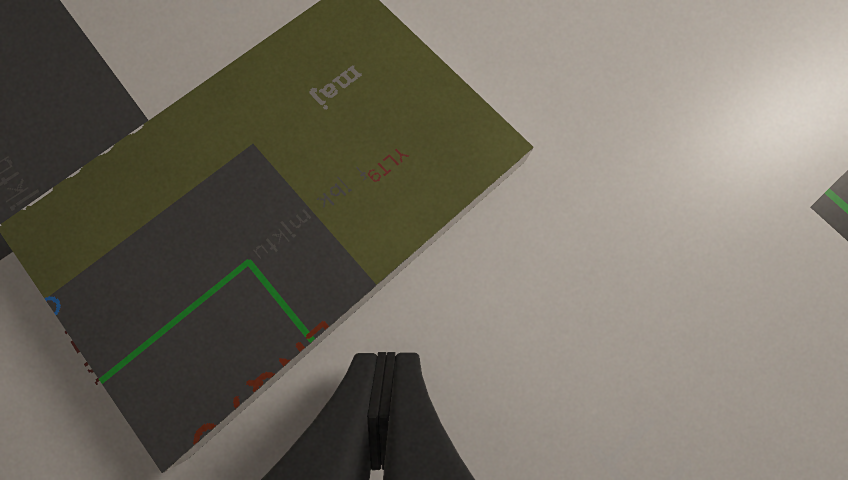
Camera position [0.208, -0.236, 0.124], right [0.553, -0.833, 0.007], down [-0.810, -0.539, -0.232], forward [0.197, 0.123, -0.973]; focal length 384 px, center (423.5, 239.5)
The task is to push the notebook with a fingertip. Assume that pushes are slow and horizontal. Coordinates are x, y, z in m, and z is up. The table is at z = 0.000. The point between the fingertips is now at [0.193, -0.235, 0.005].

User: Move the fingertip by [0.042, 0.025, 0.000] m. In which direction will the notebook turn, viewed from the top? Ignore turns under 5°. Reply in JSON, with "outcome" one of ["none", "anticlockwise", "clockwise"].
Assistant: {"outcome": "anticlockwise"}
